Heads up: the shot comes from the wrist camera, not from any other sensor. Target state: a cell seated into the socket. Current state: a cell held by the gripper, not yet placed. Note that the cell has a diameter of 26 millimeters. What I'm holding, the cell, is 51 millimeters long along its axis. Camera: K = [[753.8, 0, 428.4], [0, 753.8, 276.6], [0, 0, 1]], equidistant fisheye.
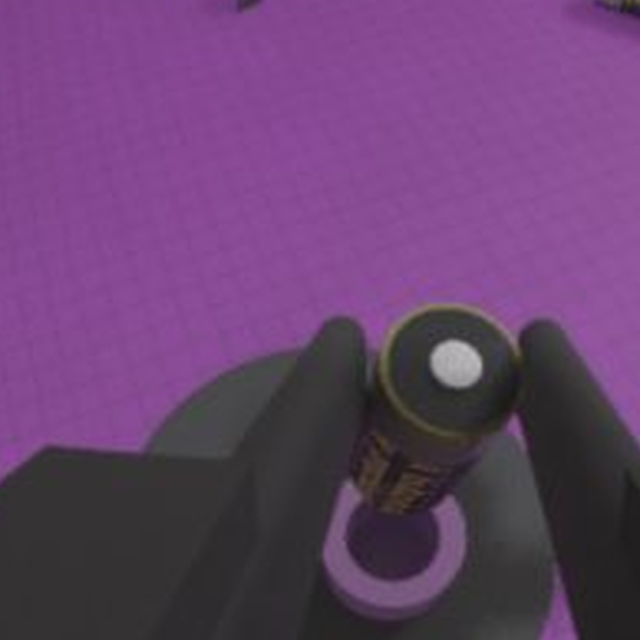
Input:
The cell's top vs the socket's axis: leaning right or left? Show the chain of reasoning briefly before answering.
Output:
Tip at [403, 461]
50 mm back along its center line: [455, 367]
If it were straight, that would be at [422, 366]
The difference has a component of 32.8 px right
At about 5.87 px/mm, that's 32.8 / 5.87 = 5.6 mm
Its top leans asin(5.6 / 50) = 6° that way, so its tip points left
Final answer: right
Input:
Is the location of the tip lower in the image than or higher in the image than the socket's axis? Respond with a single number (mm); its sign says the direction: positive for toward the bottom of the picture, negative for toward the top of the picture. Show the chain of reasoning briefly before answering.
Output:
Tip at [403, 461], socket at [393, 535]
Gap along the axis ≈ 41.6 mm
Pushed straight in, it lands at [393, 508]
Its miss has a component of 26.9 px toward the top of the picture
Scale that way ≈ 3.44 px/mm
Offset = 26.9 / 3.44 = 7.8 mm
Final answer: -7.8
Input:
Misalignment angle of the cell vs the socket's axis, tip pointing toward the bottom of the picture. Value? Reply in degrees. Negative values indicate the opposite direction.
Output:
0
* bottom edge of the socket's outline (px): [392, 581]
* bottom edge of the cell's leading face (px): [402, 515]
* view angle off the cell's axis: 21°
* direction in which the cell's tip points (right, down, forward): [-0.21, 0.53, 0.82]
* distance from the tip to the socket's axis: 7.8 mm
